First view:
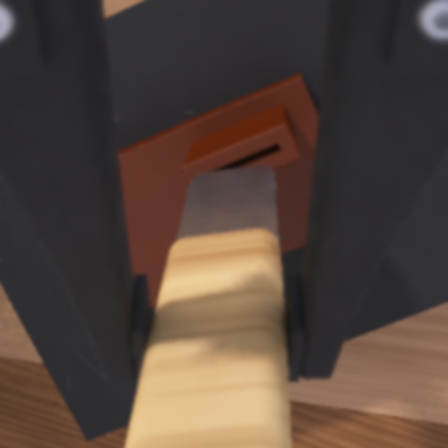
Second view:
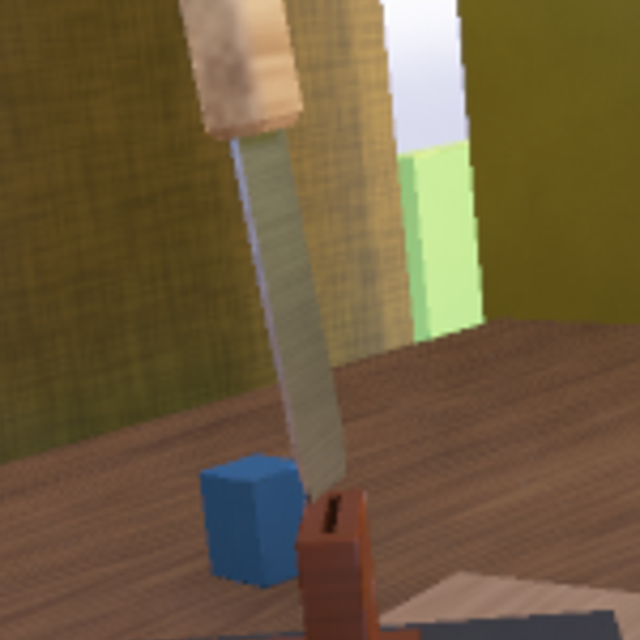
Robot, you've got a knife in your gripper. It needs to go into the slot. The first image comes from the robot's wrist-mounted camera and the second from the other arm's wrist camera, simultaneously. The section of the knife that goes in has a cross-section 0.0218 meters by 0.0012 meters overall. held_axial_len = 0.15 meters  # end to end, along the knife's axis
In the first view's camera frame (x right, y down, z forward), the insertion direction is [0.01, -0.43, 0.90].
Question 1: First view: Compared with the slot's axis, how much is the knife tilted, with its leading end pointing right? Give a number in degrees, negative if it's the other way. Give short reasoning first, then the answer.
Leading end at (233, 169)
50 mm back along its center line: (227, 236)
If it were straight, that would be at (225, 216)
The difference has a component of 1.4 px right
At about 4.71 px/mm, that's 1.4 / 4.71 = 0.3 mm
Its rear end leans asin(0.3 / 50) = 0° that way
Final answer: 0
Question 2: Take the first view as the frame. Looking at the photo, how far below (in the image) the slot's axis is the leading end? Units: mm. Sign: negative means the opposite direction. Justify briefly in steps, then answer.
Leading end at (233, 169), slot at (240, 163)
Gap along the axis ≈ 4.0 mm
Pushed straight in, it lands at (233, 166)
Its miss has a component of 3.8 px down in the image
Scale that way ≈ 3.63 px/mm
Offset = 3.8 / 3.63 = 1.0 mm
Final answer: 1.0
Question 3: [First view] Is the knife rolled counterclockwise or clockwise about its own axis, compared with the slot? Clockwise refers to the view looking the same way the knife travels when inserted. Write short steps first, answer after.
Across its leading end, its midline runs from (199, 174) to (266, 165)
Matched to the slot, that would run from (202, 182) to (264, 157)
So it's rolled about 15° clockwise
Final answer: Clockwise
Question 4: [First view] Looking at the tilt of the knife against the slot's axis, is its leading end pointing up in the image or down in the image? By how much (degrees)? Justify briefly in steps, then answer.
Leading end at (233, 169)
50 mm back along its center line: (227, 236)
If it were straight, that would be at (225, 216)
The difference has a component of 20.8 px down in the image
At about 4.53 px/mm, that's 20.8 / 4.53 = 4.6 mm
Its rear end leans asin(4.6 / 50) = 5° that way, so its leading end points up in the image
Final answer: Up, 5°
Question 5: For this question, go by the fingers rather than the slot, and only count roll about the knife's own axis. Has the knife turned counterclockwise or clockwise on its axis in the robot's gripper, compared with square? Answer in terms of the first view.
Counterclockwise
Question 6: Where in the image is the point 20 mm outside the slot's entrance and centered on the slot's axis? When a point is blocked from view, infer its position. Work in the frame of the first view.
(238, 178)
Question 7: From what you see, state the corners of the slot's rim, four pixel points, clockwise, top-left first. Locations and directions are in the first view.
(199, 175), (278, 142), (281, 150), (203, 183)
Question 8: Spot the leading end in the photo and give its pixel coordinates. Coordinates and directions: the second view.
(328, 488)
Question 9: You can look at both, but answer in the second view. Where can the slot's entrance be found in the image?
(331, 514)
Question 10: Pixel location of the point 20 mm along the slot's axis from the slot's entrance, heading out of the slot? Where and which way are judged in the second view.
(318, 399)
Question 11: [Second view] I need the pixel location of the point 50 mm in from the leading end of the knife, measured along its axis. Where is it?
(270, 199)
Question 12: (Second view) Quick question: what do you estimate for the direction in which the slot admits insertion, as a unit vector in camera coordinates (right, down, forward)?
[0.13, 0.96, 0.23]
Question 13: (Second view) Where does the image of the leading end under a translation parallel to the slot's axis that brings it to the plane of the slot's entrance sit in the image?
(330, 510)
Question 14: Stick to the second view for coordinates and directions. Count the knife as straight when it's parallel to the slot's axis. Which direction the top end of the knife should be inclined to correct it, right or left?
It should be inclined to the right.
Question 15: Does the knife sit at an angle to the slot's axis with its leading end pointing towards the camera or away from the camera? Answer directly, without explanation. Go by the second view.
Towards
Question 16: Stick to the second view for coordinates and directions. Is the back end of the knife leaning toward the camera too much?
No
